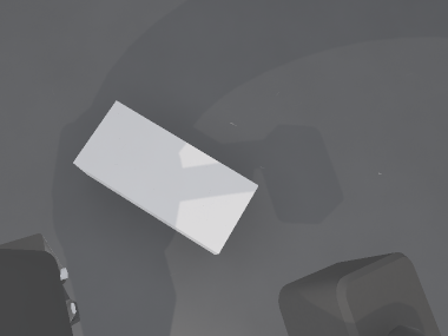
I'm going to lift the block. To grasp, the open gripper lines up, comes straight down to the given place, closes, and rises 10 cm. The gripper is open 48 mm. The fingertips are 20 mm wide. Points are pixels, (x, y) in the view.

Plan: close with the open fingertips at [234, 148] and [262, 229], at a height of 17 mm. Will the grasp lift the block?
No.
